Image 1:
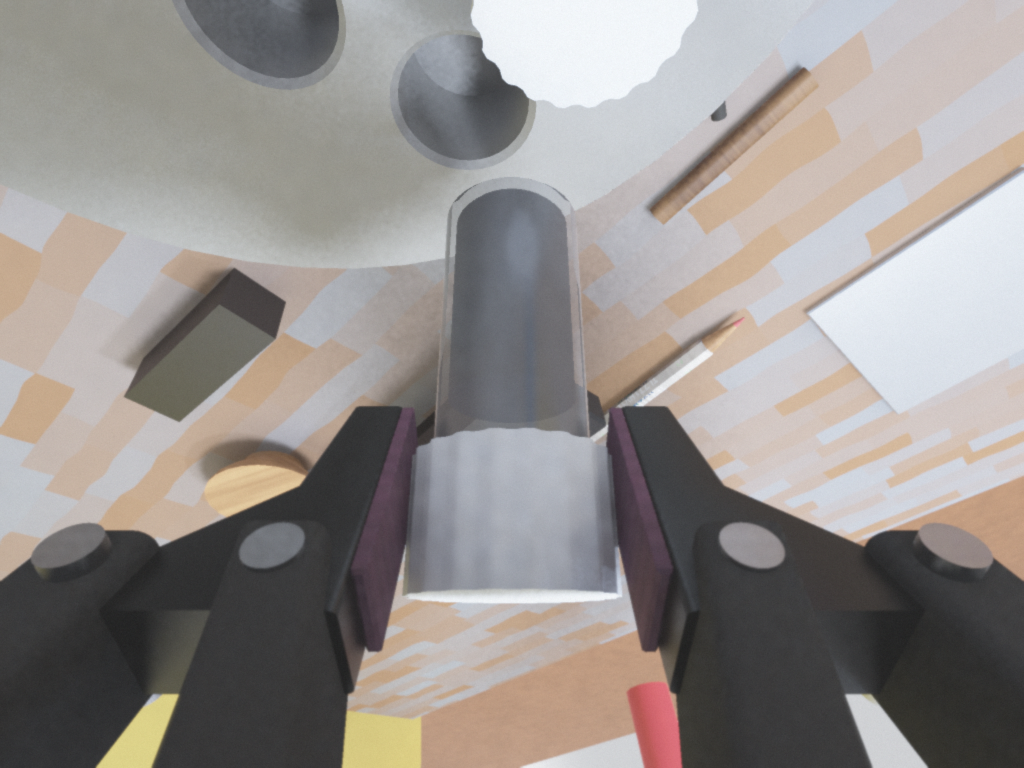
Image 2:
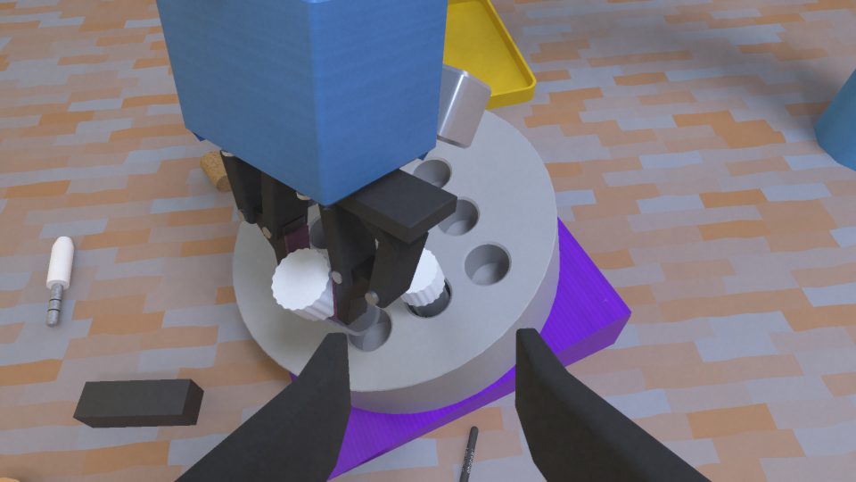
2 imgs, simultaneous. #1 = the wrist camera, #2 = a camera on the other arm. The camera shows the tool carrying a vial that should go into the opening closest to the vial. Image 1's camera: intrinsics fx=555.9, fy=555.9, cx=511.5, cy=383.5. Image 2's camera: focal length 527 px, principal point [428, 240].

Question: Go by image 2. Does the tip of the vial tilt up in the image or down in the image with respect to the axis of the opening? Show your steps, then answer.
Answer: Tip at [361, 315]
50 mm back along its center line: [301, 279]
If it were straight, that would be at [312, 263]
The difference has a component of 13.9 px down in the image
At about 2.56 px/mm, that's 13.9 / 2.56 = 5.4 mm
Its back end leans asin(5.4 / 50) = 6° that way, so its tip points up in the image
Answer: up
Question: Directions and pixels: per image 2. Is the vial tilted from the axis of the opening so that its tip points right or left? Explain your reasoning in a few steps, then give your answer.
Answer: Tip at [361, 315]
50 mm back along its center line: [301, 279]
If it were straight, that would be at [312, 263]
The difference has a component of 10.5 px left
At about 2.64 px/mm, that's 10.5 / 2.64 = 4.0 mm
Its back end leans asin(4.0 / 50) = 5° that way, so its tip points right
Answer: right
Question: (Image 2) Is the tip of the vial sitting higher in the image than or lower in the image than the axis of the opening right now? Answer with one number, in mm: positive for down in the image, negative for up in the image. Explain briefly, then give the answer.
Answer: Tip at [361, 315], opening at [368, 327]
Gap along the axis ≈ 27.3 mm
Pushed straight in, it lands at [380, 336]
Its miss has a component of 10.0 px down in the image
Scale that way ≈ 1.98 px/mm
Offset = 10.0 / 1.98 = 5.1 mm
Answer: 5.1
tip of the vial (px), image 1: [511, 220]
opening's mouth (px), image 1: [463, 107]
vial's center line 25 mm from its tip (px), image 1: [511, 377]
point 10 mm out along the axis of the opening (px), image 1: [460, 144]
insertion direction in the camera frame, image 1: [0.00, -0.85, 0.53]
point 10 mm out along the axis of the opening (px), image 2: [361, 320]
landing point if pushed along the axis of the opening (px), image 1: [511, 108]
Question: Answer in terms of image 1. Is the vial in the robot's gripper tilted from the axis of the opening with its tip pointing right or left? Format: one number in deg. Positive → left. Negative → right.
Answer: 1
